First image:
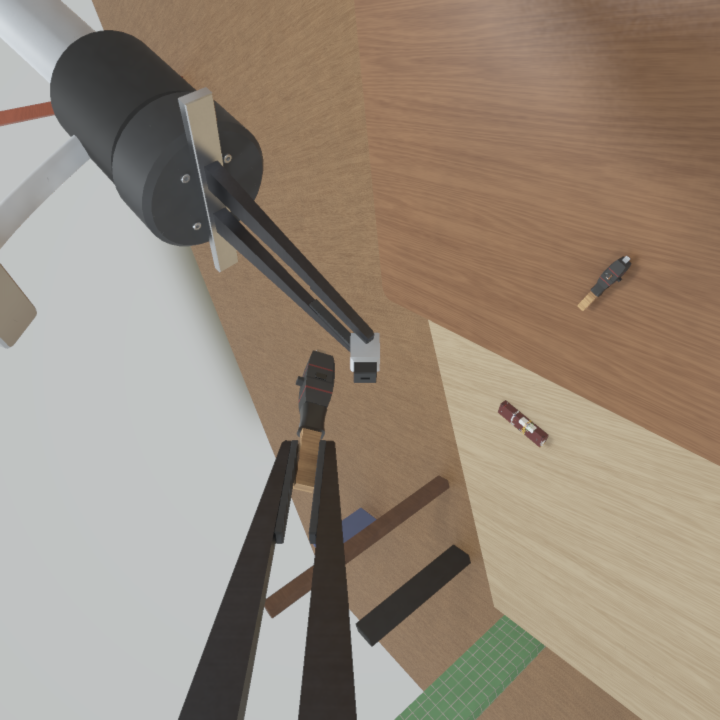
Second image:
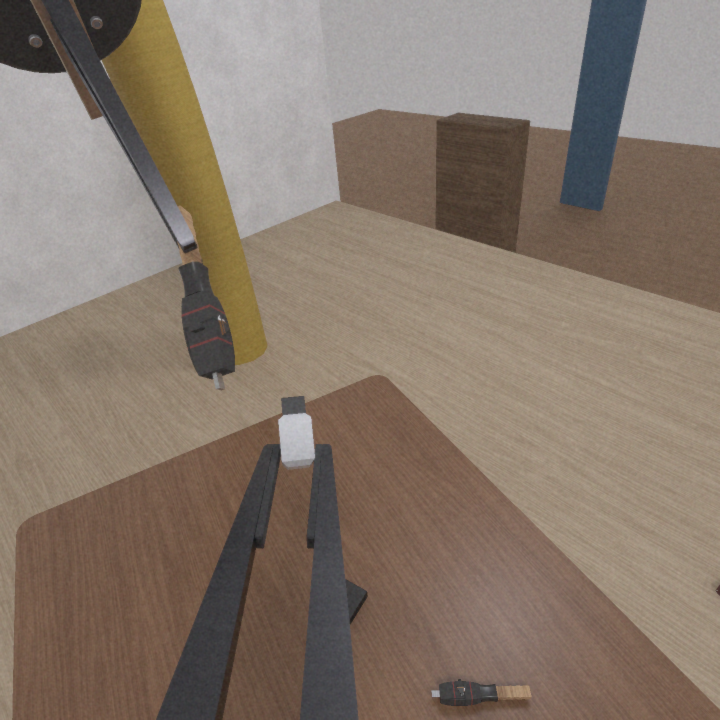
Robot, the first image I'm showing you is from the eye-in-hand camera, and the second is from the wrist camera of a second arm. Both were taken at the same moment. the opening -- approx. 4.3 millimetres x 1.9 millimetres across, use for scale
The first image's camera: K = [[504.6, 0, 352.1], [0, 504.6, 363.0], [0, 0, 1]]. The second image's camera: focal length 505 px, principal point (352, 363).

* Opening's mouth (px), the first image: (365, 378)
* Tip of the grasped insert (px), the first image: (321, 350)
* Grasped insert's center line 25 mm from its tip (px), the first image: (315, 396)
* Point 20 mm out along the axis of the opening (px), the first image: (365, 416)
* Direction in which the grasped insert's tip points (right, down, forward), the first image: [0.04, -0.71, 0.70]
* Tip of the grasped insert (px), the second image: (220, 389)
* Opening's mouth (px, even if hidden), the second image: (292, 399)
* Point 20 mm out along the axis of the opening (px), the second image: (287, 347)
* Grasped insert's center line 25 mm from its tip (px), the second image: (204, 317)
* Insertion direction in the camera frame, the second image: [0.12, 0.95, -0.27]
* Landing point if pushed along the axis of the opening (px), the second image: (220, 394)
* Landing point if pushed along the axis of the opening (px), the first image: (321, 347)
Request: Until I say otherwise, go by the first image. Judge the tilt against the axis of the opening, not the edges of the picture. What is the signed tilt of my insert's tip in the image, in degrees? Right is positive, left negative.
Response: 2°
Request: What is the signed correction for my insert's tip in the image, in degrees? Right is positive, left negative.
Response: -2°
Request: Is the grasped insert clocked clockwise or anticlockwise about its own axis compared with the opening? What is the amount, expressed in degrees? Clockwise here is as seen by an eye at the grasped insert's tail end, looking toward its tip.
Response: Hard to tell from this view: somewhere between 31 degrees clockwise and 3 degrees clockwise. A closer look or another angle would help.
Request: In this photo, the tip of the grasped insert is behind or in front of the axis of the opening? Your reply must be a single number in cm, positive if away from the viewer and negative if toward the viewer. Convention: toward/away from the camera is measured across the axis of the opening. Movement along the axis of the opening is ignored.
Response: -2.18
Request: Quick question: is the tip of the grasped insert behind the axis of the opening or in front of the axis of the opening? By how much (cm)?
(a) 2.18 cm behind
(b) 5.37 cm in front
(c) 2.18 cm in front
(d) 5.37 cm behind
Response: c
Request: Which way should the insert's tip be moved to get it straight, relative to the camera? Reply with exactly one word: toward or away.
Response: toward
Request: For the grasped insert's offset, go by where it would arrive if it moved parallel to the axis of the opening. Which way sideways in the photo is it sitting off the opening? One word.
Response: left
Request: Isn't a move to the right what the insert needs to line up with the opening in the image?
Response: Yes
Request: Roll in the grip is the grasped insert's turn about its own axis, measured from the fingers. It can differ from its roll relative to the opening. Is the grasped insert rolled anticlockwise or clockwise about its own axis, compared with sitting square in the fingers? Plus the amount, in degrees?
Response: Hard to tell from this view: somewhere between 40 degrees clockwise and 12 degrees clockwise. I'd look again from closer, or from another side.
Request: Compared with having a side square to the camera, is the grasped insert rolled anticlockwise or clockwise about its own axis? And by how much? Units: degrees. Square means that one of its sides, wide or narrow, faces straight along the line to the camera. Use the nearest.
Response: Hard to tell from this view: somewhere between 24 degrees clockwise and 26 degrees anticlockwise. A closer look or another angle would help.
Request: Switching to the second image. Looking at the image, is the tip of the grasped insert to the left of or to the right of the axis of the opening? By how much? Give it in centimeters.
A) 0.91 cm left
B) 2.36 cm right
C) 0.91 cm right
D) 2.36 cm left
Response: D
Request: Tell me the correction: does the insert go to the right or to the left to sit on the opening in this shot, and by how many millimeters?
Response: To the right, 23.6 millimeters
